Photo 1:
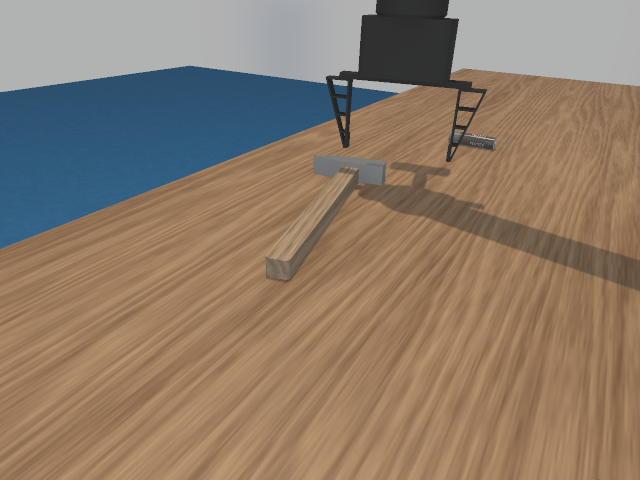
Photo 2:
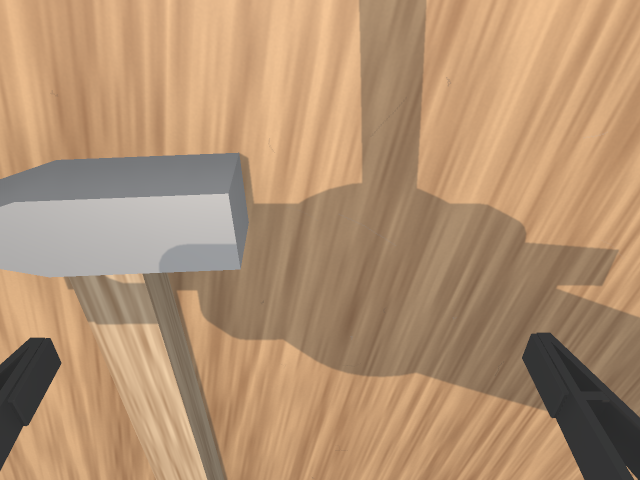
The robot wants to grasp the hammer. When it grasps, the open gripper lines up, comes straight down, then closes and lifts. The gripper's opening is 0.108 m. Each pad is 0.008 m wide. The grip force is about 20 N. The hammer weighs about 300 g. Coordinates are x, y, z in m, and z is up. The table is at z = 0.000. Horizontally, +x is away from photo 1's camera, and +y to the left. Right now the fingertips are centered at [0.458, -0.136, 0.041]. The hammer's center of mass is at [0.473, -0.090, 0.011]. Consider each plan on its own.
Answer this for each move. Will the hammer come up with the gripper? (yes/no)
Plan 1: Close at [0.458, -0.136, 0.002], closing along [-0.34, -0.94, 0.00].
no
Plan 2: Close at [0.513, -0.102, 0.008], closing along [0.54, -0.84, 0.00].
yes
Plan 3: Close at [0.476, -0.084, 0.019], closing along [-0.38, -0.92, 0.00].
no
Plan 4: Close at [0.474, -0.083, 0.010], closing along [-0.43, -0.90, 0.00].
yes
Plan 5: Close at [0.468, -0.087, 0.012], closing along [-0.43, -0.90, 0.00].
yes
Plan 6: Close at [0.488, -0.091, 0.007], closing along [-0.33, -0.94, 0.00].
yes
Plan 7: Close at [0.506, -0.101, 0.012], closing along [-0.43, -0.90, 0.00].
no
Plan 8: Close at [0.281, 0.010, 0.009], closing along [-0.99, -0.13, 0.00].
no
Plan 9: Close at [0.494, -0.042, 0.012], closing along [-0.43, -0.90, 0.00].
no
